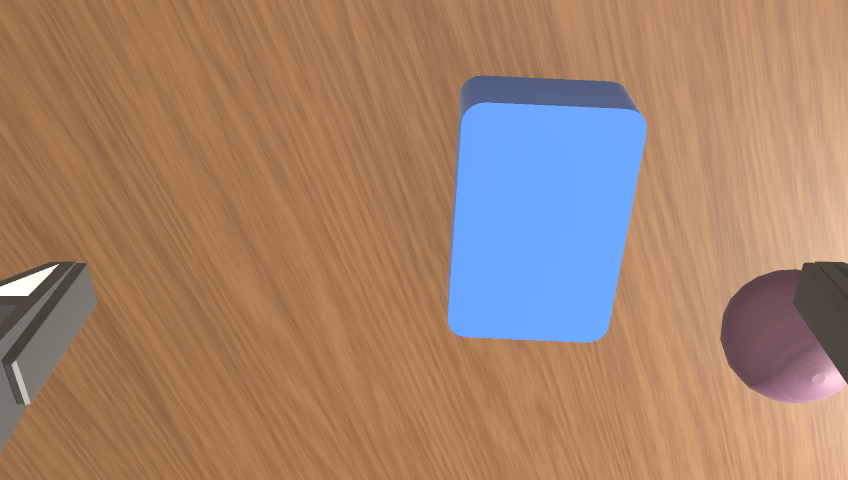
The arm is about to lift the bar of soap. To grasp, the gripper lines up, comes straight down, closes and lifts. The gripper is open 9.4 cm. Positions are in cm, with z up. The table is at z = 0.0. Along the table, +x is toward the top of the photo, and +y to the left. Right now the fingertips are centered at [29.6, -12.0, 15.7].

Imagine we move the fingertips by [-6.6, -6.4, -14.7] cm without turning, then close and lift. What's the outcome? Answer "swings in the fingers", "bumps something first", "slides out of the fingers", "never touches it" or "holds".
bumps something first
